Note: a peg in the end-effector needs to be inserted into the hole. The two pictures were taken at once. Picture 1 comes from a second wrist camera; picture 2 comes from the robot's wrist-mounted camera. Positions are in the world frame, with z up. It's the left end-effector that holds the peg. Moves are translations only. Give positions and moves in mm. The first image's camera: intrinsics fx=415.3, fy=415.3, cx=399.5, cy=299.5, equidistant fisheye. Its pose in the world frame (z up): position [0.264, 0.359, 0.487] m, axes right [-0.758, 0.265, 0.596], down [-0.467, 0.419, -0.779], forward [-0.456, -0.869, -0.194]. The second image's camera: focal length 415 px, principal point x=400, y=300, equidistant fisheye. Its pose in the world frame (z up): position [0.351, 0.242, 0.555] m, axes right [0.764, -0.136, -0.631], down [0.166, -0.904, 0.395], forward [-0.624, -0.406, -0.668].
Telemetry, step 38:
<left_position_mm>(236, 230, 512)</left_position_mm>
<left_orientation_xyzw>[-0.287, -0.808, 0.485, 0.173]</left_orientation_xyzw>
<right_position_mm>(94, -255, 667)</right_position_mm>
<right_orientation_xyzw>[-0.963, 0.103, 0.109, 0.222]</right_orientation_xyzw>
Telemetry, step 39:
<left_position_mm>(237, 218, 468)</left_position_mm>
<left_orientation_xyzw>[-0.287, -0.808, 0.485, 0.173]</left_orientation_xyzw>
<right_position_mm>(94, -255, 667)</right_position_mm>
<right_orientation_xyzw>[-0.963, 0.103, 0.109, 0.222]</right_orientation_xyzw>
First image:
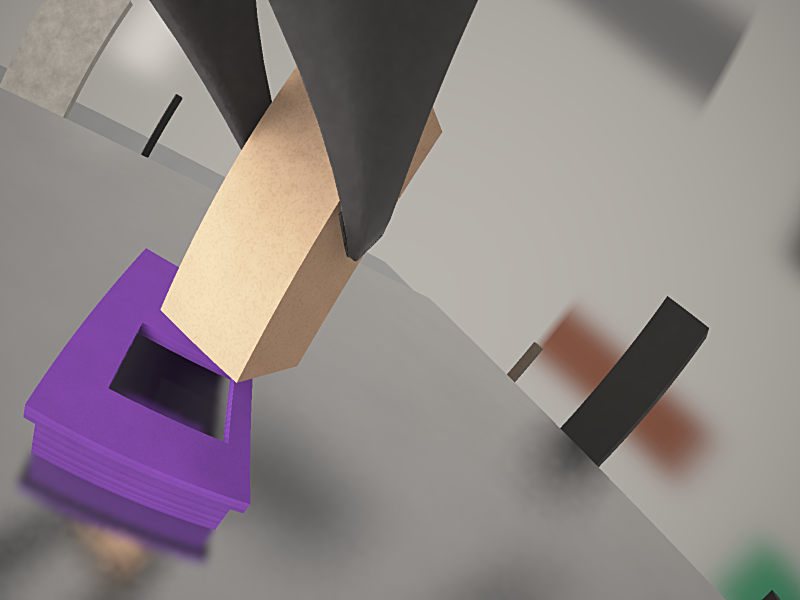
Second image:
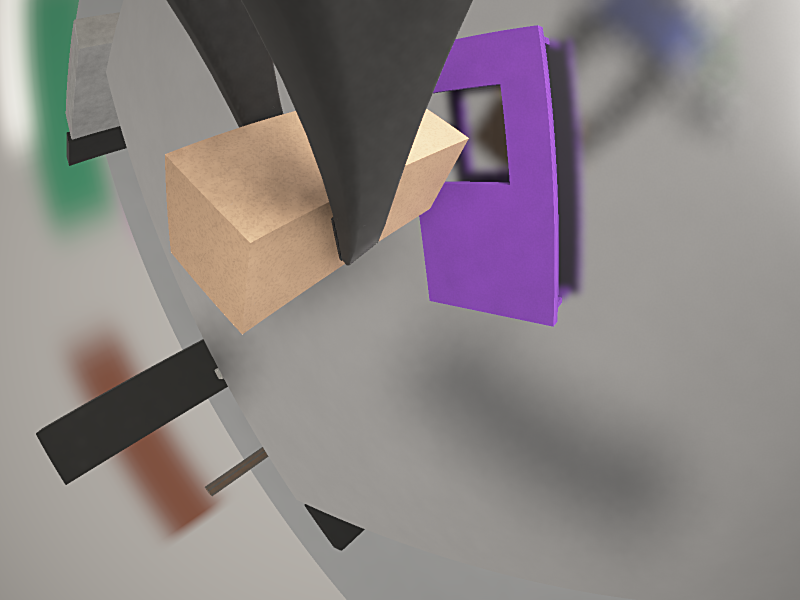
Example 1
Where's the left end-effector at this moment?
(237, 218, 468)

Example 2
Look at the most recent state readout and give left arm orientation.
[-0.287, -0.808, 0.485, 0.173]

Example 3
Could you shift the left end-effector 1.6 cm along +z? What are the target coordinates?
(237, 218, 484)

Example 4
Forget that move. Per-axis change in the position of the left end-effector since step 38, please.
(1, -12, -44)

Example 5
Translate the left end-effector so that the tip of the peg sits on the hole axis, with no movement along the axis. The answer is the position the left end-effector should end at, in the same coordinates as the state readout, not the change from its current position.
(247, 220, 468)
